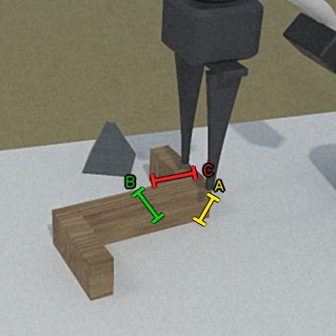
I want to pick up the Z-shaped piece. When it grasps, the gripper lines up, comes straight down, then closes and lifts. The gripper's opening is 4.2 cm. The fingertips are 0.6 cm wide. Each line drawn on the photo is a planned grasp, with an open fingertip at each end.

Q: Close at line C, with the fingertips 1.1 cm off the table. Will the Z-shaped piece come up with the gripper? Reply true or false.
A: true
